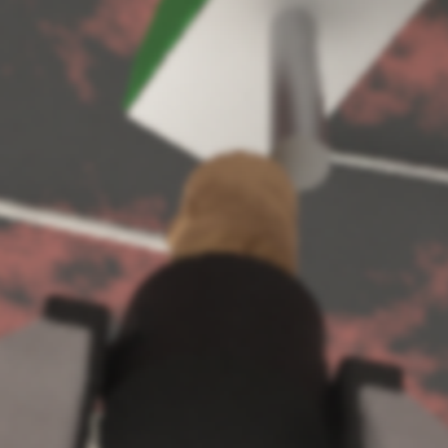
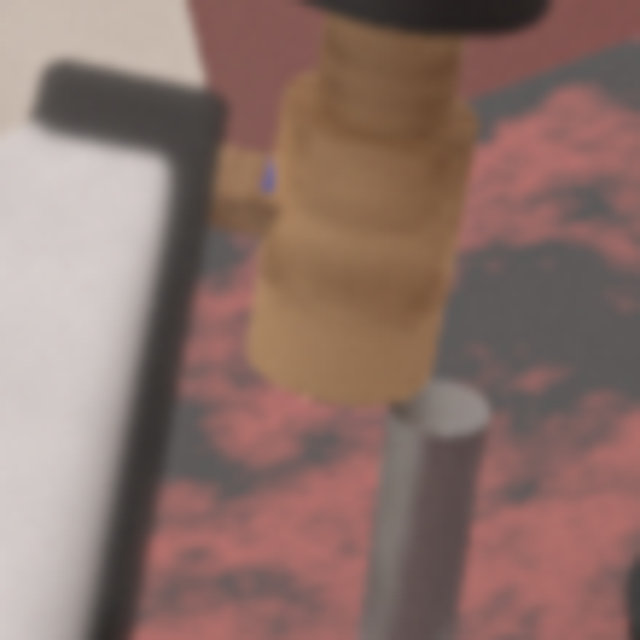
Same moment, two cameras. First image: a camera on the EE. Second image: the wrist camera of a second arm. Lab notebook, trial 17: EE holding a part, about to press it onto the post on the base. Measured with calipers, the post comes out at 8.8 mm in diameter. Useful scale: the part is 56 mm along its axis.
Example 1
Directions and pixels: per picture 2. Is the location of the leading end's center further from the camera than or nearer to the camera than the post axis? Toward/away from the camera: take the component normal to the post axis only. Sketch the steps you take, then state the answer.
Picture 2: leading end at (338, 362), post at (438, 407)
Picture 1: leading end at (240, 200), post at (298, 163)
Let g be the gap along the axis, d the offset away from picture 2's camera, and s the offset to the right in picture 2
s ≈ -9.0 mm
In picture 2 it looks 2.7 mm out along the axis: 0.85 g + 0.53 d + 0.01 s = 2.7
In picture 1 it looks -8.4 mm across the axis (right is positive): -0.82 d + 0.57 s = -8.4
Solving: g = 0.8 mm, d = 4.0 mm
Answer: further
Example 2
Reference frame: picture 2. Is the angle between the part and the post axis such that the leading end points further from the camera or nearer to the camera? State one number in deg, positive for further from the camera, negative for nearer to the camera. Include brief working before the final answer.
Leading end at (338, 362)
30 mm back along its center line: (393, 43)
If it were straight, that would be at (376, 50)
The difference has a component of 10.3 px further from the camera
At about 5.24 px/mm, that's 10.3 / 5.24 = 2.0 mm
Its back end leans asin(2.0 / 30) = 4° that way, so its leading end points nearer to the camera
Answer: -4
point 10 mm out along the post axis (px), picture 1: (299, 200)
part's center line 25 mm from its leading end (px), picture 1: (229, 292)
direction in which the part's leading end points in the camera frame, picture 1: [0.00, -0.60, 0.80]
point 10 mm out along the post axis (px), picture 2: (453, 307)
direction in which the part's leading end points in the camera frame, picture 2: [-0.22, 0.88, 0.43]
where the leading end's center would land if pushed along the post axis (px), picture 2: (338, 369)
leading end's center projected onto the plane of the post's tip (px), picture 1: (240, 197)
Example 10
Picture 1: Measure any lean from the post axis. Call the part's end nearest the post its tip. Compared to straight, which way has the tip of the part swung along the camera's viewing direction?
Away from the camera
